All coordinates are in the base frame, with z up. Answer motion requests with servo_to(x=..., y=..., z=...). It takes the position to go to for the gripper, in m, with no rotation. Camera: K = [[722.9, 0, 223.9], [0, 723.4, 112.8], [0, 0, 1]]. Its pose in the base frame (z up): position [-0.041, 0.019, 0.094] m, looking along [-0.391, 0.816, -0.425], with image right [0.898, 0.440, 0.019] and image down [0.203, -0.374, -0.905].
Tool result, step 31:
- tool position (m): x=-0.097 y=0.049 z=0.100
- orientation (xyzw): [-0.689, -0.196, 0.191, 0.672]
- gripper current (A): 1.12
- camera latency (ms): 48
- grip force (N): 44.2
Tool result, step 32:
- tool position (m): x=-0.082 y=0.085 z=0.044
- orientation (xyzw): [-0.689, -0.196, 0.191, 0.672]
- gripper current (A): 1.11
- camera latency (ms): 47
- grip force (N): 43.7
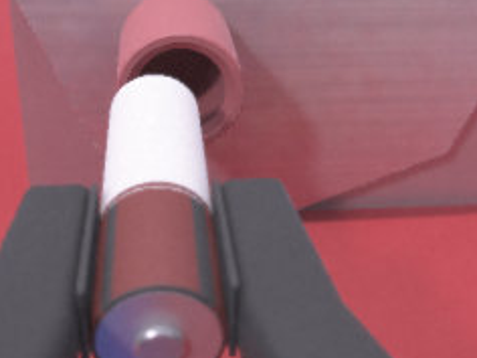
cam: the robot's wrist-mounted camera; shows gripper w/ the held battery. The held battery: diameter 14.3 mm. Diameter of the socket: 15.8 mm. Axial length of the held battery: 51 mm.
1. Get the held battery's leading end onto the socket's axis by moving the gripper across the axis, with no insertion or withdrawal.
servo_to(x=-0.078, y=0.087, z=0.044)
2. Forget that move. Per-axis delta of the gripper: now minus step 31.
x=0.015 y=0.036 z=-0.056
